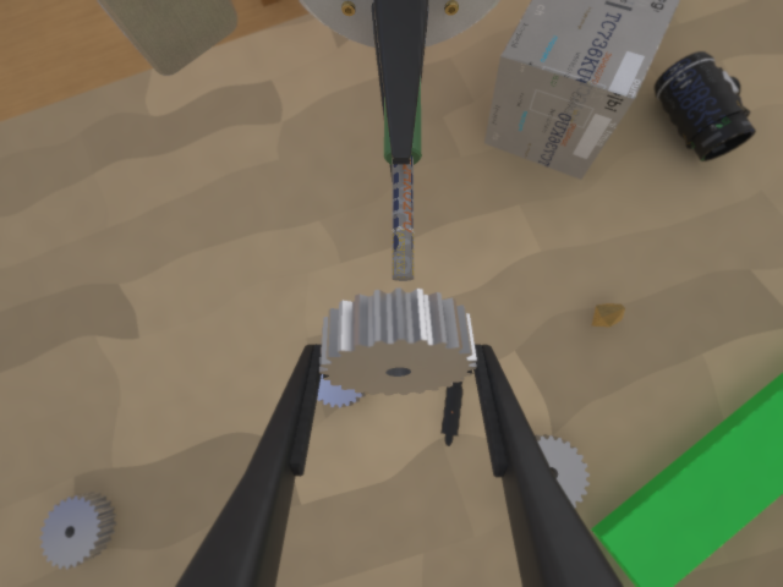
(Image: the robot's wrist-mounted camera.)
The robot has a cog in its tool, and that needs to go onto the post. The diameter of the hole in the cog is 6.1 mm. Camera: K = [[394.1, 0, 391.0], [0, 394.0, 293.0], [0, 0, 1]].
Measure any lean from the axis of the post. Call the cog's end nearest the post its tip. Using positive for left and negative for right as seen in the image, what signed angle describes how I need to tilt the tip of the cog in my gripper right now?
-3°
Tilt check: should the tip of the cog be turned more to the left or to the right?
right
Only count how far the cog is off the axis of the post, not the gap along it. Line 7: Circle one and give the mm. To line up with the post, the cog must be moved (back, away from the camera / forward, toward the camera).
Back, away from the camera, 3 mm
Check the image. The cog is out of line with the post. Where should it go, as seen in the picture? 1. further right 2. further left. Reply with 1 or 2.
1
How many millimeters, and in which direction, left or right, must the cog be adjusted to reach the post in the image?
2 mm, right
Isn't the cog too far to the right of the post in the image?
No
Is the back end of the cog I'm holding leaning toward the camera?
Yes.
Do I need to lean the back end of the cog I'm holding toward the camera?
No.
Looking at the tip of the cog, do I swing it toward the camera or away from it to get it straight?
Toward
